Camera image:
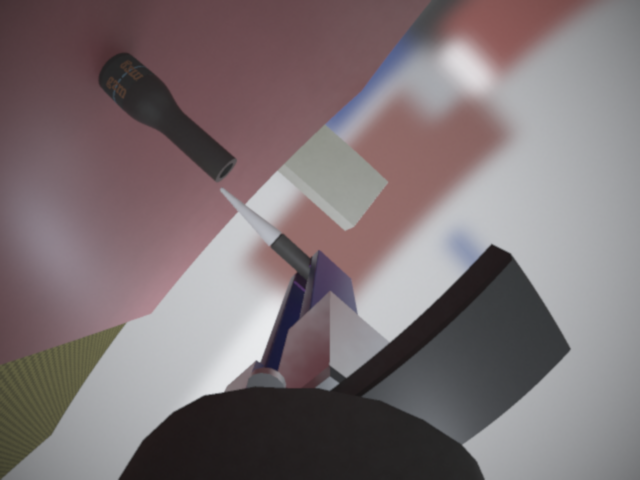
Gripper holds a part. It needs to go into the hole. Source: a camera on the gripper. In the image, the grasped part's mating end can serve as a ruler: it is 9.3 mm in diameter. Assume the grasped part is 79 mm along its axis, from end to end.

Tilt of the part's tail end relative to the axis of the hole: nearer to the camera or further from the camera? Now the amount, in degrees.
0°
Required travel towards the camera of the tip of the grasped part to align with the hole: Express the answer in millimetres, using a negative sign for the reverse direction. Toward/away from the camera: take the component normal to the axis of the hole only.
2
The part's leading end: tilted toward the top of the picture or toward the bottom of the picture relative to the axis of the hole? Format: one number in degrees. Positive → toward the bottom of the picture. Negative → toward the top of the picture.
-1
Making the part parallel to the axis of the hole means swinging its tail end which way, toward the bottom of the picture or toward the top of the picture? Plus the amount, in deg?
Up, 1°
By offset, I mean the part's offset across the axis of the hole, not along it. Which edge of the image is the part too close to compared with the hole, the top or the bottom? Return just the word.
bottom
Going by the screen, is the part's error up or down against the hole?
The error is down on the screen.
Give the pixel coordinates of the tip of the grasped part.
[221, 188]
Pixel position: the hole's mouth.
[226, 170]
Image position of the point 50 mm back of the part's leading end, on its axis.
[294, 256]
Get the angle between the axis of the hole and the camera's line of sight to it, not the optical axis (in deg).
75°
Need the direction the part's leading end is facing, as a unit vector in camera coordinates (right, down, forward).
[-0.73, -0.67, -0.13]
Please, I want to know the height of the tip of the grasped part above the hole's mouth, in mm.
4 mm
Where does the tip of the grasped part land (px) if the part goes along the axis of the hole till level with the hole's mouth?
[216, 184]
